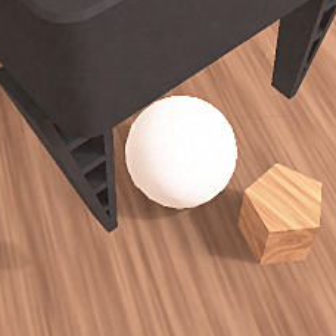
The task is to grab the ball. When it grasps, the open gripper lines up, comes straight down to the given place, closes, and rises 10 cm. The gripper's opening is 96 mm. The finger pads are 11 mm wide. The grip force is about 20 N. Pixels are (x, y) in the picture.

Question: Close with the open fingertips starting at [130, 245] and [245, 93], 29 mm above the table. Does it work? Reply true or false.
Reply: true
